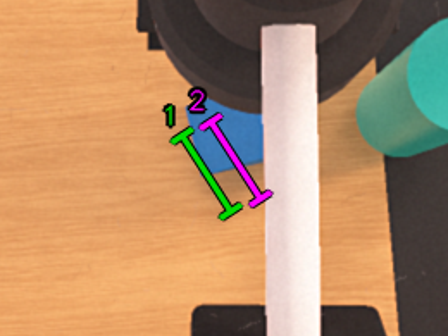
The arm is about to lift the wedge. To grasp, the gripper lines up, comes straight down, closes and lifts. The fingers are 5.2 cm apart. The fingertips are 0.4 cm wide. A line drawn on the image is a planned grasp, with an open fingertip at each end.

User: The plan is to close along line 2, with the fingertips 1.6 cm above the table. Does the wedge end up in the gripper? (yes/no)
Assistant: no
